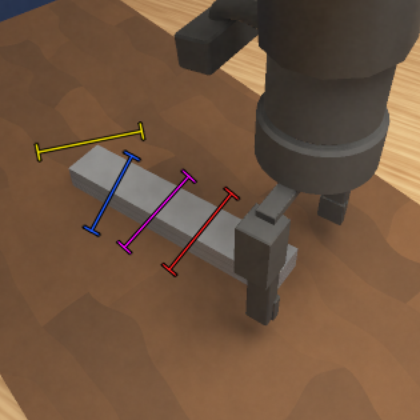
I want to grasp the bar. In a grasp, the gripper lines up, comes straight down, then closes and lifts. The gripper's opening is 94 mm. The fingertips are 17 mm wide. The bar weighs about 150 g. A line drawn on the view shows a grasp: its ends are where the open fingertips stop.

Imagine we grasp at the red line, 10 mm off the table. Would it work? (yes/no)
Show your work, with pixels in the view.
Open fingertips: (169, 269) and (231, 193)
Way in: clear.
The fingers overlap it by 11 mm from their tips.
Width at the pads: 37 mm
Once gripped, the pads press on it head-on.
Weight: about 150 g
Center of mass: (176, 214), 27 mm horizontally from the middle of where it's gripped
The pads can hold that.
Answer: yes
